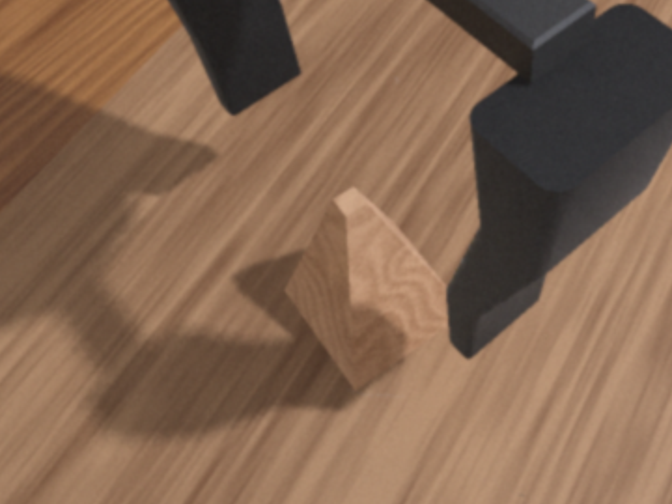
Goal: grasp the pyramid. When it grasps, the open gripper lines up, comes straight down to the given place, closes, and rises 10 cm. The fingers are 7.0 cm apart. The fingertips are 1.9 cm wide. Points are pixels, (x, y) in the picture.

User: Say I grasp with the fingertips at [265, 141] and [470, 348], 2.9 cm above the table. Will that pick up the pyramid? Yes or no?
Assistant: Yes
